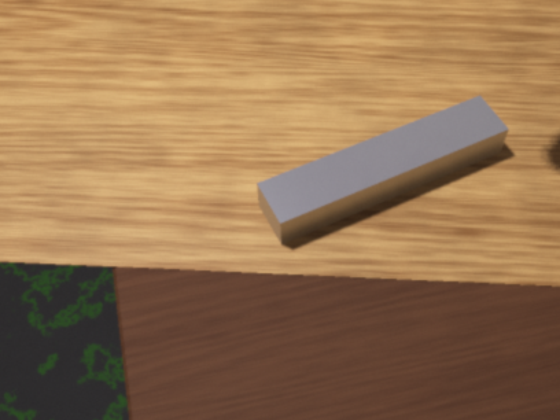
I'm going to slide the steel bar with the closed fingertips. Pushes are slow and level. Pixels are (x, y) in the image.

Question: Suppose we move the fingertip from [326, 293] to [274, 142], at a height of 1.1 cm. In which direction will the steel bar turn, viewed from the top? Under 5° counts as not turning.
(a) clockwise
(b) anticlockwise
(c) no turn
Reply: a
